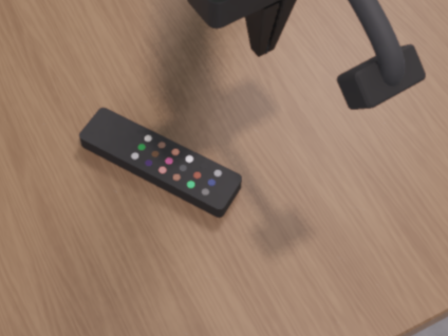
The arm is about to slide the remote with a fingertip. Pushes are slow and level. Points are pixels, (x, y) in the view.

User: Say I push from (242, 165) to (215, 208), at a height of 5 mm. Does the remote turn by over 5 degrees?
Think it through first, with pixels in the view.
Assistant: In the view, it goes mostly down.
The center of mass is at (159, 160).
The push's line passes right of the center of mass.
Pushing down, right of the center of mass, turns it clockwise.
Answer: Yes
